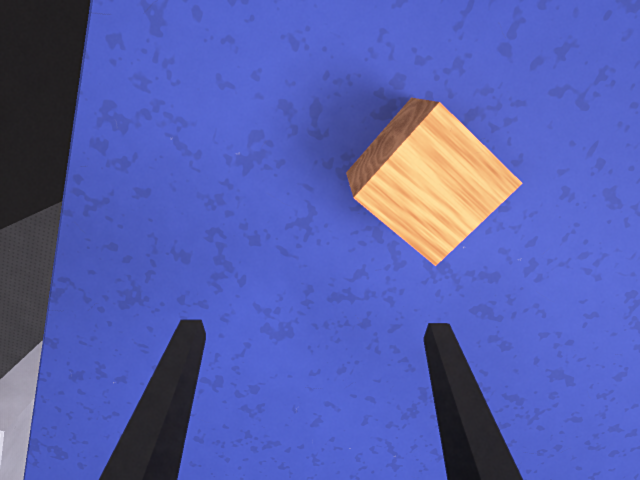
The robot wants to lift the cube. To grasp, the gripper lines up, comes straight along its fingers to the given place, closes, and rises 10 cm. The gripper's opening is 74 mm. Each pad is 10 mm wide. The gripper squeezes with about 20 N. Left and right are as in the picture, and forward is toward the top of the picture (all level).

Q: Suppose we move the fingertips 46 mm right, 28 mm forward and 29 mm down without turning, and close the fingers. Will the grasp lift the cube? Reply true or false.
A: false

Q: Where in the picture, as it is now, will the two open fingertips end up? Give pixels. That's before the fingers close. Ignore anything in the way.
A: [338, 218] and [535, 221]

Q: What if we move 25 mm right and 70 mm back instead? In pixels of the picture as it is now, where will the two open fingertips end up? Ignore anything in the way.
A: [287, 474] and [471, 476]

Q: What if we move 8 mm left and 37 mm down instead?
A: [208, 275] and [383, 278]
